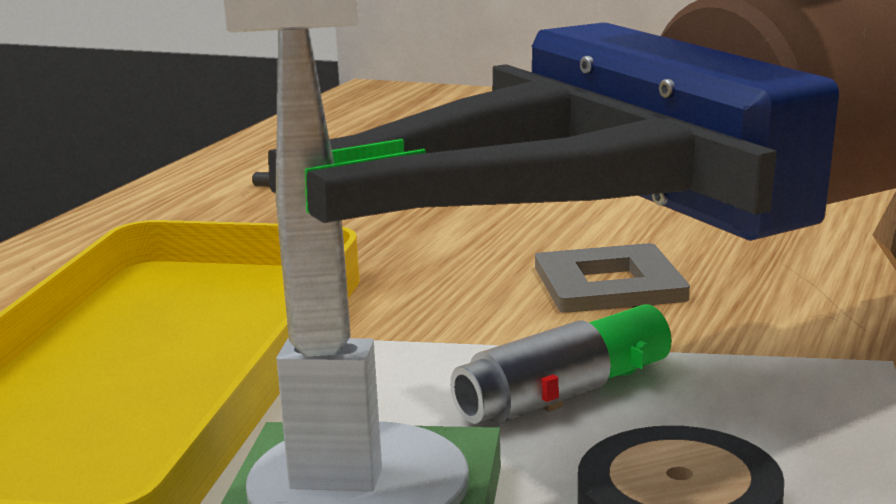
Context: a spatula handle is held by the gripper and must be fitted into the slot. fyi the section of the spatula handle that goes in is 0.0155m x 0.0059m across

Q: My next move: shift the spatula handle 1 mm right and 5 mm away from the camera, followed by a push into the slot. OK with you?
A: No. Twist the spatula handle 11 degrees clockwise, as seen from its tail end. Then make that move, and slide it straight in.
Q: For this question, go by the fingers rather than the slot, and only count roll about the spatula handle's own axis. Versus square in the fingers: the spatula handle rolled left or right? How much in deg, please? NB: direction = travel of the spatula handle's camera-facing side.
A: Left, 29 degrees
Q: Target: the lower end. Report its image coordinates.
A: [321, 352]
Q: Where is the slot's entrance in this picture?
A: [325, 348]
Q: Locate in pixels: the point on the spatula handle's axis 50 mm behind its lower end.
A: [304, 161]
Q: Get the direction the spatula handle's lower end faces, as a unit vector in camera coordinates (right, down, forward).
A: [0.04, 0.94, 0.35]
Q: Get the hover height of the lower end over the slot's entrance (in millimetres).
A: 1 mm
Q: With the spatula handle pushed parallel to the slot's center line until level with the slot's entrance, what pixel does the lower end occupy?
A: [321, 357]
